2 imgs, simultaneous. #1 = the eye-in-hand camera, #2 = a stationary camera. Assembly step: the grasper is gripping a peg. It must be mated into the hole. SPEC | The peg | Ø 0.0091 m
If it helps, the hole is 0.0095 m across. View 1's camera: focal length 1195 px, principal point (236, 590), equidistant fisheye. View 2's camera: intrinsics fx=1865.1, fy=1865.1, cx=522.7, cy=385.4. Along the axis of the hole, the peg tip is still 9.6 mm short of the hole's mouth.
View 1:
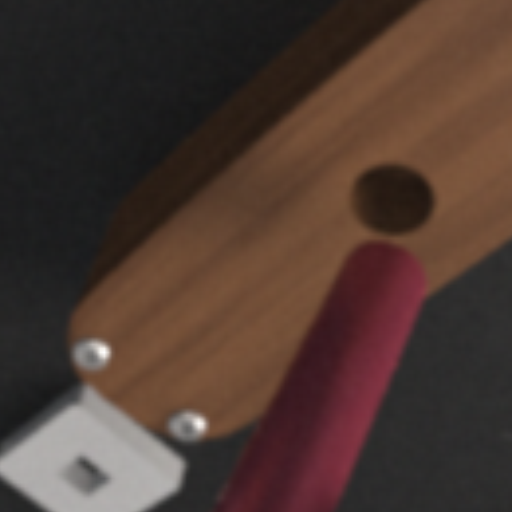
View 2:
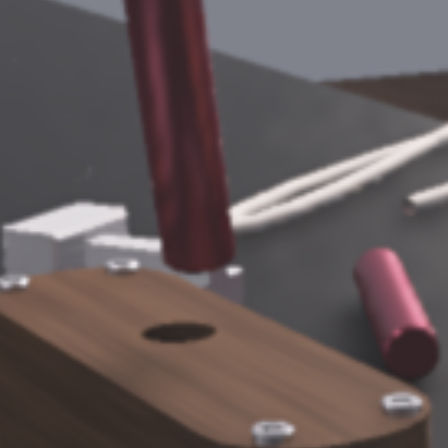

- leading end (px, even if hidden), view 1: (385, 274)
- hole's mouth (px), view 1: (391, 200)
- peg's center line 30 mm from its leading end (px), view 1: (297, 459)
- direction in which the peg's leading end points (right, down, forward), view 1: [0.34, -0.72, 0.60]
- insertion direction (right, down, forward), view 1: [0.14, -0.76, 0.63]
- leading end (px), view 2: (200, 260)
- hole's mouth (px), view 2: (179, 332)
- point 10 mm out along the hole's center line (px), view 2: (174, 255)
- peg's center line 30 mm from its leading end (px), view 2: (167, 27)
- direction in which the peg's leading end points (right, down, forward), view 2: [0.04, 0.87, 0.49]
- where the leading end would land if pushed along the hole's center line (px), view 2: (204, 334)
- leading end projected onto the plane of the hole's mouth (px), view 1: (389, 226)
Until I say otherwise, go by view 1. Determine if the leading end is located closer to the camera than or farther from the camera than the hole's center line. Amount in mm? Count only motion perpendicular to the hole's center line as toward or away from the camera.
farther, 3 mm
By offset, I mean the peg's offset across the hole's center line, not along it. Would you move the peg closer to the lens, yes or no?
Yes
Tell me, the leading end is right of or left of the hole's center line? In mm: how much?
0 mm
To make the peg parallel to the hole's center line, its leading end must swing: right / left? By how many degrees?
left, 12°
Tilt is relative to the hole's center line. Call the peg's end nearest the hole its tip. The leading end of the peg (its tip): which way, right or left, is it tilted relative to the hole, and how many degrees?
Right, 12°
